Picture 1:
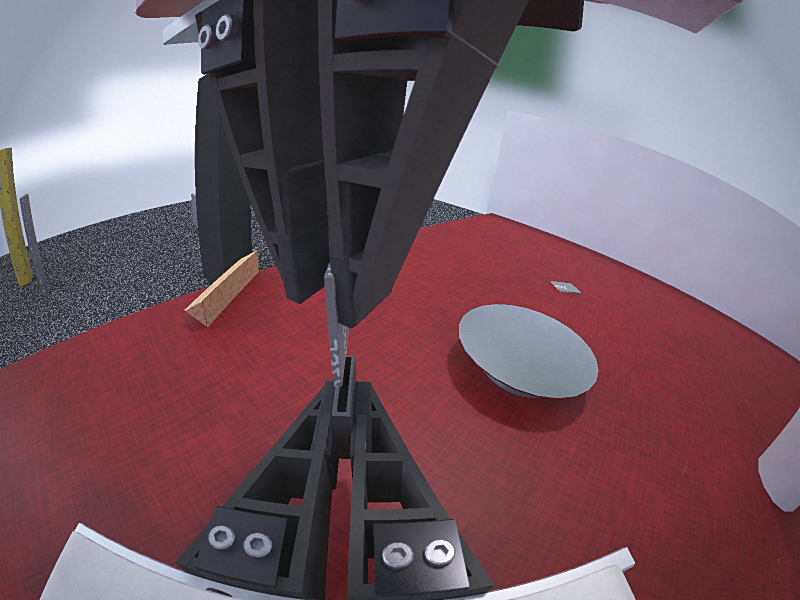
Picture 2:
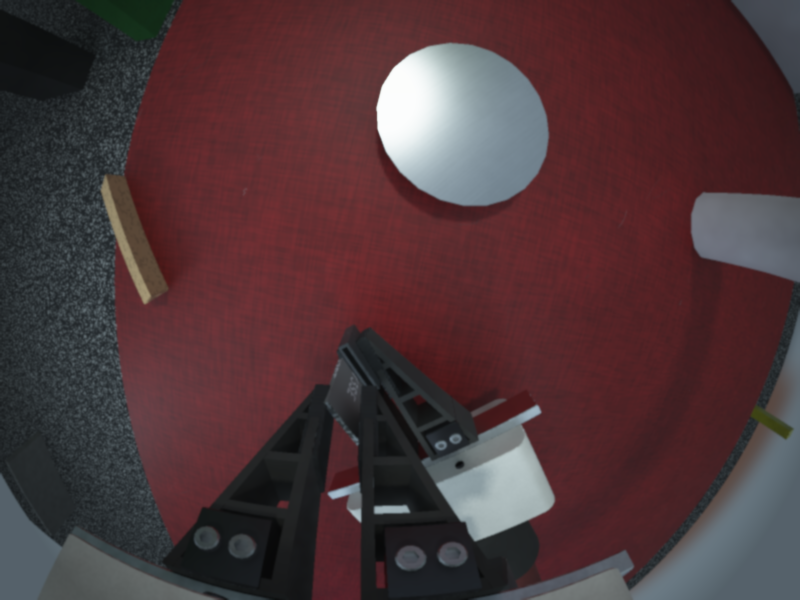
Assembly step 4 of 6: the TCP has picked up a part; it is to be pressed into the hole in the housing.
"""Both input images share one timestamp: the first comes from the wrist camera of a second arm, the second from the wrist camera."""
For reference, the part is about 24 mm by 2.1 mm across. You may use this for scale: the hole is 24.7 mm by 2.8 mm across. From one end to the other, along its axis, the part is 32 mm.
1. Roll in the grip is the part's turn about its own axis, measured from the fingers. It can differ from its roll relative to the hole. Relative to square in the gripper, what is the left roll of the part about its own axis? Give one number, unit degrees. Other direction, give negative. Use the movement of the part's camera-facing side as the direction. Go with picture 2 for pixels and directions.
32

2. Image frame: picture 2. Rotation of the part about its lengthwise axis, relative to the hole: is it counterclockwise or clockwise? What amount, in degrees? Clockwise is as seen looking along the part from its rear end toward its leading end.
0°
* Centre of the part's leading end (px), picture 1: (342,357)
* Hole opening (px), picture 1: (344,381)
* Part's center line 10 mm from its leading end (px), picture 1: (340,330)
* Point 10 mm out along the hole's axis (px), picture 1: (342,357)
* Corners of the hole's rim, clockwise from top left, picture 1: (343,356), (351,356), (346,411), (336,411)
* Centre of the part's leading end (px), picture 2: (356,380)
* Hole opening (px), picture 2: (358,369)
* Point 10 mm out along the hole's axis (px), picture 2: (356,380)
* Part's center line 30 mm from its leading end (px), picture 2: (346,424)
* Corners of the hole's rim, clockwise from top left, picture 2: (341,349), (346,346), (375,388), (370,390)
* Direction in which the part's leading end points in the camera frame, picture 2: [-0.01, -0.27, 0.96]
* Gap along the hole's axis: 10.0 mm
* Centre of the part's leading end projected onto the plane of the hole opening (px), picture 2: (358,369)
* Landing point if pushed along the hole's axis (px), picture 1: (344,382)
